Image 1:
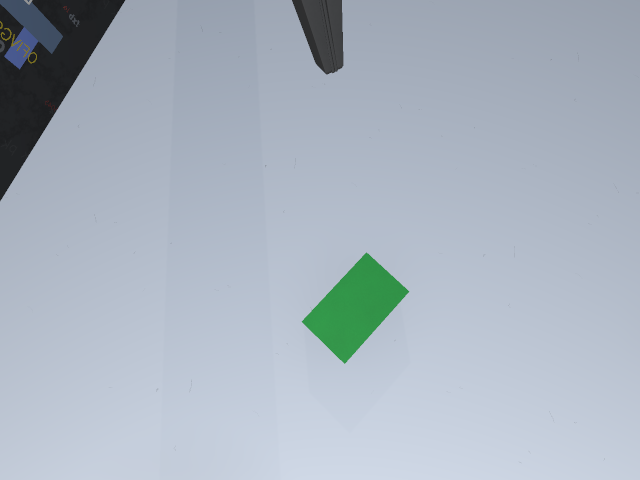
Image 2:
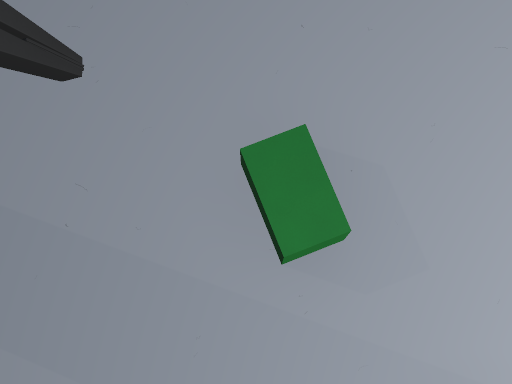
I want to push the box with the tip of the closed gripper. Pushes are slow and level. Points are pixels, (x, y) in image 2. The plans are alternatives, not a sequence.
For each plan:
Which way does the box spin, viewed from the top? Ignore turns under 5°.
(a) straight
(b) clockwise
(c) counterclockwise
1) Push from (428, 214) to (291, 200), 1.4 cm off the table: b
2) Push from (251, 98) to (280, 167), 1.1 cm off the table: a
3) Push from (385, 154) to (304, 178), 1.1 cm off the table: c
